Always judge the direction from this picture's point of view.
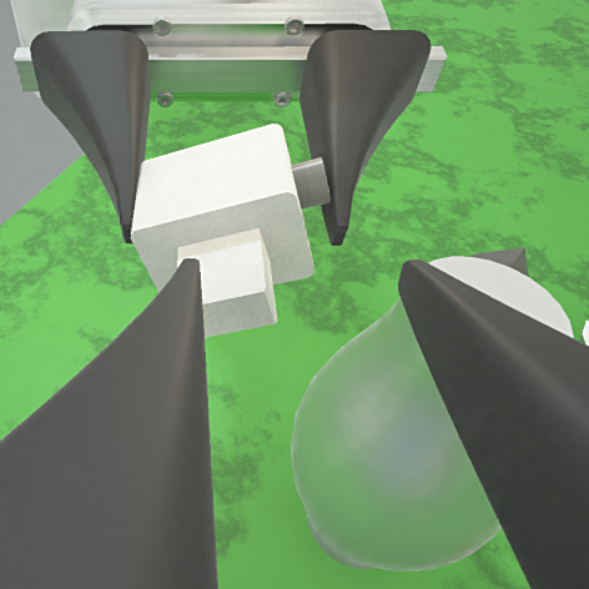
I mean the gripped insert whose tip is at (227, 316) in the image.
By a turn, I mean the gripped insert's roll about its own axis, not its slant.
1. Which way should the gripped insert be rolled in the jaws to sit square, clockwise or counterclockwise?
Clockwise
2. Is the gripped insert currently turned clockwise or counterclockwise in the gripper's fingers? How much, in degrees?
Counterclockwise, 19°
